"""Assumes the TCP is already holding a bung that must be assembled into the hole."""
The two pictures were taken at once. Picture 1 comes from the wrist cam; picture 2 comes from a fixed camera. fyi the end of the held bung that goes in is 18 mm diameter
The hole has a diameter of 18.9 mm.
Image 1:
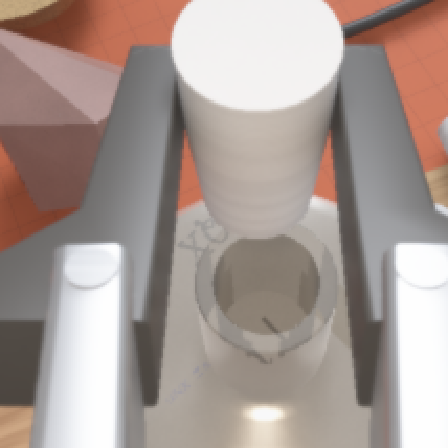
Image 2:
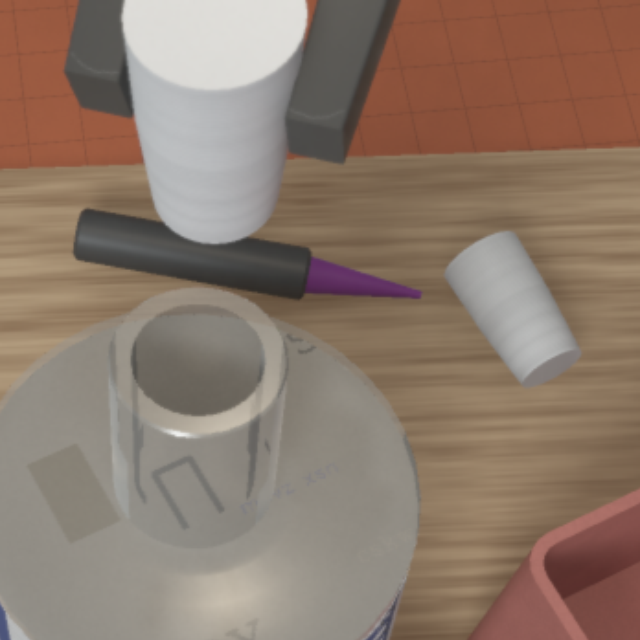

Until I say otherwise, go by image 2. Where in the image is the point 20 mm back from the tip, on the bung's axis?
(214, 89)
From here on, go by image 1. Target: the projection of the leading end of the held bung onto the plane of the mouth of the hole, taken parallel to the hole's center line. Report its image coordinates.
(258, 281)
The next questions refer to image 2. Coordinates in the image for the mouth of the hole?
(197, 358)
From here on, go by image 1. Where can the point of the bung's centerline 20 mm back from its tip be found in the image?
(257, 107)
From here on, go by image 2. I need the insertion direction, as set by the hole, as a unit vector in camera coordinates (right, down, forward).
[0.04, 0.51, 0.86]
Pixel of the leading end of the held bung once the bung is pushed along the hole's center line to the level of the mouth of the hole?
(208, 361)
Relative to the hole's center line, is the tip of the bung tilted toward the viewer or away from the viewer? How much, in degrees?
6° away
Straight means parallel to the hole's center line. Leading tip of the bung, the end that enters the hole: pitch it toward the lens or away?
Toward the lens
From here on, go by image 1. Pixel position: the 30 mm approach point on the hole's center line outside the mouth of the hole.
(267, 213)
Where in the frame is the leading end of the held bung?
(257, 190)
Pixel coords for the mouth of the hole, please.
(266, 281)
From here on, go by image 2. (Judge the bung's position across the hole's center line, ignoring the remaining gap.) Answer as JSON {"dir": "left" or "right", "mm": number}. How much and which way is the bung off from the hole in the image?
{"dir": "right", "mm": 1.4}
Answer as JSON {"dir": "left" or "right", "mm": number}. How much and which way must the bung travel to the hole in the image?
{"dir": "left", "mm": 1.4}
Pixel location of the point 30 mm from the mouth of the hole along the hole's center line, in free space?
(202, 227)
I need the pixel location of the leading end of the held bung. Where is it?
(215, 189)
